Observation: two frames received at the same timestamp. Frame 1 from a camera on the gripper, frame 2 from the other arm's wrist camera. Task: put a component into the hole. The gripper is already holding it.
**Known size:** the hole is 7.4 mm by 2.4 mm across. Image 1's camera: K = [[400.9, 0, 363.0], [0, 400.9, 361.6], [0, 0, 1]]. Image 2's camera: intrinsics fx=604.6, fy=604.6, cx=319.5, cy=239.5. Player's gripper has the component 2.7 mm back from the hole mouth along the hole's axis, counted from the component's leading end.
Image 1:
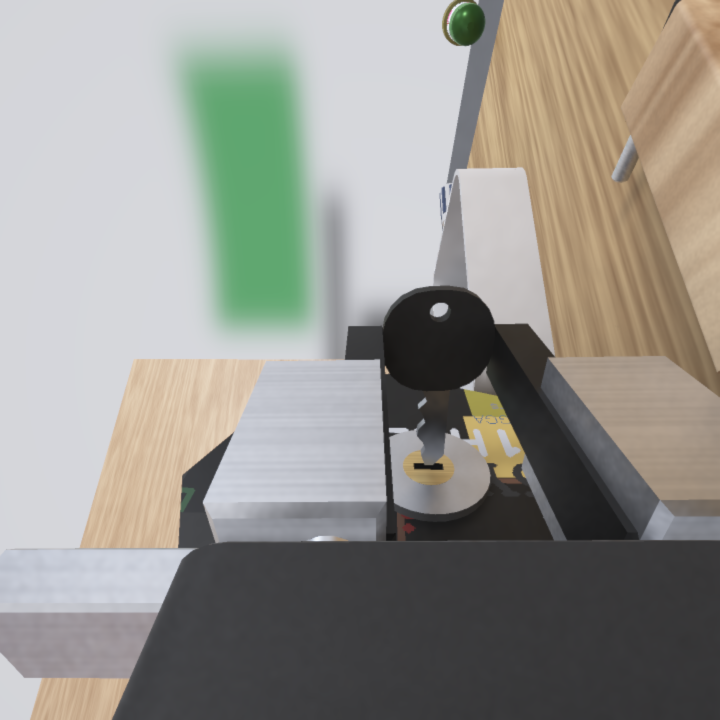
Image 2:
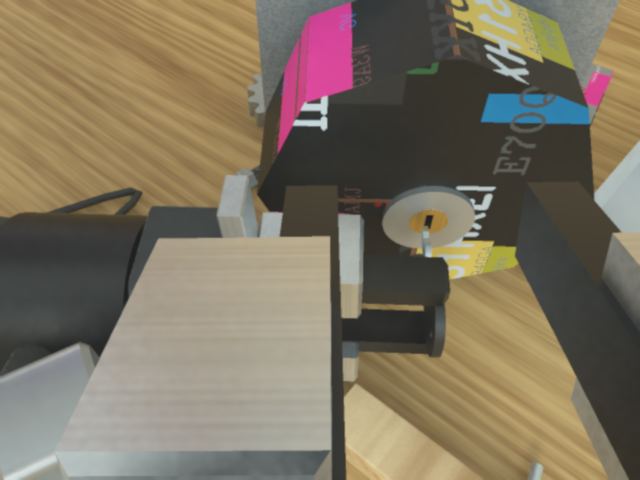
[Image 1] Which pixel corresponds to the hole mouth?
(428, 466)

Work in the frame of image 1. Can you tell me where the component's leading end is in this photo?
(428, 462)

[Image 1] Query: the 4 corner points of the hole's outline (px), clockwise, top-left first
(413, 462), (442, 463), (443, 470), (413, 469)

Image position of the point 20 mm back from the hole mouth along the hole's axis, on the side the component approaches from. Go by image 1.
(433, 399)

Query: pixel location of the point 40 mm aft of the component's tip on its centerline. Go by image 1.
(439, 307)

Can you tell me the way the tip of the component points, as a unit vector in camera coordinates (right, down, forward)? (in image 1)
[0.02, 0.88, 0.47]

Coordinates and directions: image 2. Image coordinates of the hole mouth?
(428, 221)

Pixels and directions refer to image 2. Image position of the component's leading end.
(424, 227)

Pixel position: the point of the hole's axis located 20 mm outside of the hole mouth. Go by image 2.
(434, 273)

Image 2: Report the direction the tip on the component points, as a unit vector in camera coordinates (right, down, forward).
[0.02, -0.80, 0.60]

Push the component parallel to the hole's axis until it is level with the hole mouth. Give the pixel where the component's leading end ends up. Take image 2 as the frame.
(423, 221)

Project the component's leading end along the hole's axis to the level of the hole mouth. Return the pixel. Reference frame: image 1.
(427, 470)

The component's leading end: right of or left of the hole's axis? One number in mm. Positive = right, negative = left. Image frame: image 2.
-1.4

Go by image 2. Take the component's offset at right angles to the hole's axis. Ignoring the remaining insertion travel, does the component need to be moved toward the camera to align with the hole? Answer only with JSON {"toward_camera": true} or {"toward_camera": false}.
{"toward_camera": false}

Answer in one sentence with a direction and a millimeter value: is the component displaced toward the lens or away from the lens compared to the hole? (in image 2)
It is displaced 0.7 mm toward the lens.

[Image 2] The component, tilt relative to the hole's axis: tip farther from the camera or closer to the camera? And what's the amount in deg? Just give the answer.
0.0 degrees

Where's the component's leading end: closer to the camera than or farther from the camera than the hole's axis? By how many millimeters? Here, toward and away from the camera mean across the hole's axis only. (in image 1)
closer, 1.6 mm

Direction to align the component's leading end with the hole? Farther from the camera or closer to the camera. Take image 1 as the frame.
farther

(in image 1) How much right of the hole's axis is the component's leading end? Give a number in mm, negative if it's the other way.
-0.1
